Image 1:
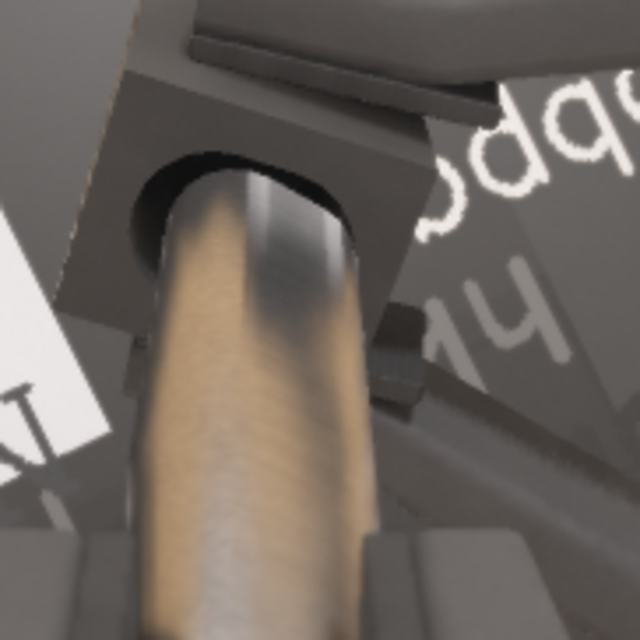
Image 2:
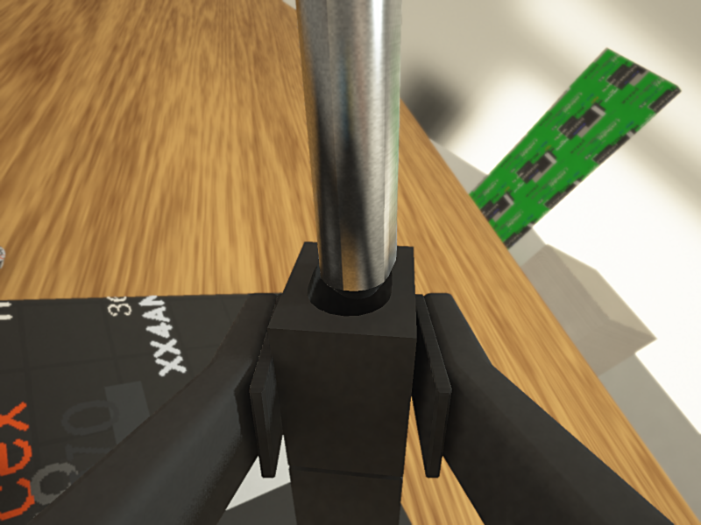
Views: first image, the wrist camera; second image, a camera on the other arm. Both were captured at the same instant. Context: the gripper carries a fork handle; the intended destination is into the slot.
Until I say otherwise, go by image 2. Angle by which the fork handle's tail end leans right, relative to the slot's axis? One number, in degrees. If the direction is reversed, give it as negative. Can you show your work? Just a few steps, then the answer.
Leading end at (359, 282)
30 mm back along its center line: (354, 105)
If it were straight, that would be at (360, 105)
The difference has a component of 6.1 px left
At about 7.13 px/mm, that's 6.1 / 7.13 = 0.9 mm
Its tail end leans asin(0.9 / 30) = 2° that way, so its leading end points right
Answer: -2

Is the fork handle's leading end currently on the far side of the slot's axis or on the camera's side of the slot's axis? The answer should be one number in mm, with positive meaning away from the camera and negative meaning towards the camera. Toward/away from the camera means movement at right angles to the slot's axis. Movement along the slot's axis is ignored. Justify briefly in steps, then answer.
Image 2: leading end at (359, 282), slot at (350, 281)
Image 1: leading end at (261, 231), slot at (242, 241)
Let g be the gap along the axis, d the offset away from image 2's camera, and s the offset to the right in image 2
s ≈ 1.6 mm
In image 2 it looks -0.2 mm out along the axis: 0.83 g + 0.56 d - 0.01 s = -0.2
In image 1 it looks 1.7 mm across the axis (right is positive): -0.98 d + 0.19 s = 1.7
Solving: g = 0.7 mm, d = -1.4 mm
Answer: -1.4

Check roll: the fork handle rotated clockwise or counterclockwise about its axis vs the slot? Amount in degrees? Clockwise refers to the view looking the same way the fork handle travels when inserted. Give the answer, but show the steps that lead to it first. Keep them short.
Across its leading end, its midline runs from (341, 279) to (379, 285)
Matched to the slot, that would run from (340, 281) to (379, 283)
So it's rolled about 12° clockwise
Answer: clockwise, 12°

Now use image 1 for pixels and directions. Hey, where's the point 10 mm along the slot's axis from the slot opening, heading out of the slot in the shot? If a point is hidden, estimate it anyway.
(240, 286)

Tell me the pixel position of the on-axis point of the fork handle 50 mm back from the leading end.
(252, 547)

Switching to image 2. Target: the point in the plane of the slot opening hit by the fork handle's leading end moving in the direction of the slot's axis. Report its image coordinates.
(359, 285)

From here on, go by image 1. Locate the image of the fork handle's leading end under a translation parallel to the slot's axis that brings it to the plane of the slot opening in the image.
(261, 227)

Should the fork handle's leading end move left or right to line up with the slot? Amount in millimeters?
left, 1.7 mm

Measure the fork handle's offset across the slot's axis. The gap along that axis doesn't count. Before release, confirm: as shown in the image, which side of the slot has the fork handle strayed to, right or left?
Right

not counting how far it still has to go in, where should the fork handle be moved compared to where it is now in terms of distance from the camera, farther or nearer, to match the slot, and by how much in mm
farther, 1.3 mm

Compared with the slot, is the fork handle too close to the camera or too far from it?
Too close
